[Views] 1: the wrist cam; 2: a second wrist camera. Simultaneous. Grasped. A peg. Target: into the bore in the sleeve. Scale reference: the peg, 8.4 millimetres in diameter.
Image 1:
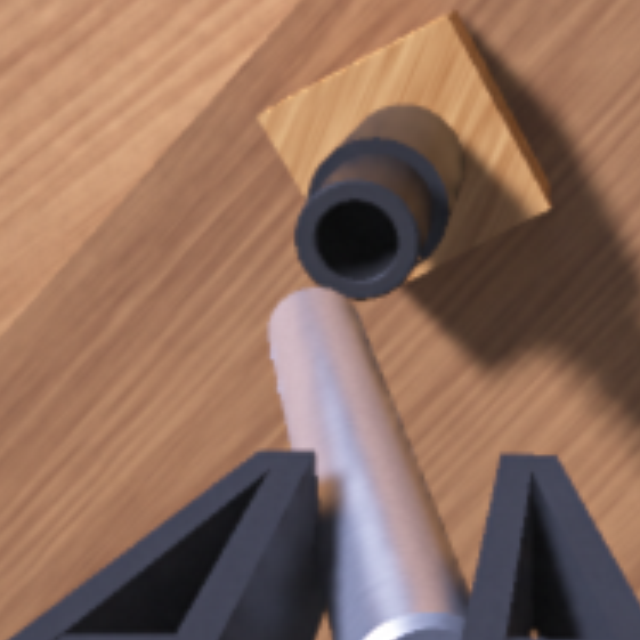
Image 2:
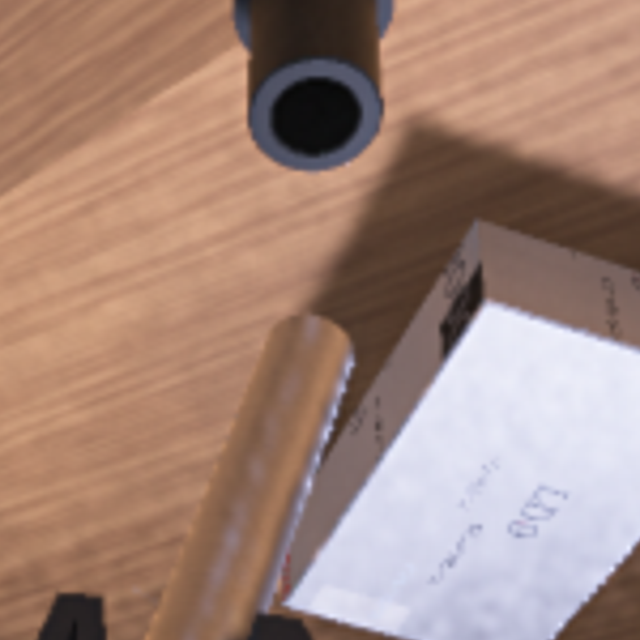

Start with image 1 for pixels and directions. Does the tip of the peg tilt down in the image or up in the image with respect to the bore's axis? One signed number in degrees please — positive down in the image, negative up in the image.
-4
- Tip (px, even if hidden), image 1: (315, 329)
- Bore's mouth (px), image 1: (357, 241)
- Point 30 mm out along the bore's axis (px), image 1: (317, 305)
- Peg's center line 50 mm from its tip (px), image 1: (394, 591)
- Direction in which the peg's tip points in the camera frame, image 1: [-0.33, -0.35, 0.88]
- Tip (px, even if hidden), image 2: (310, 348)
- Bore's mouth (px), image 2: (315, 117)
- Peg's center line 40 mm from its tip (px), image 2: (203, 634)
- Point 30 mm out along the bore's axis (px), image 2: (318, 300)
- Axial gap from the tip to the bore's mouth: 37.6 mm
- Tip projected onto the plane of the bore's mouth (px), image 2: (307, 113)
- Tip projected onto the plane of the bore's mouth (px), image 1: (365, 244)
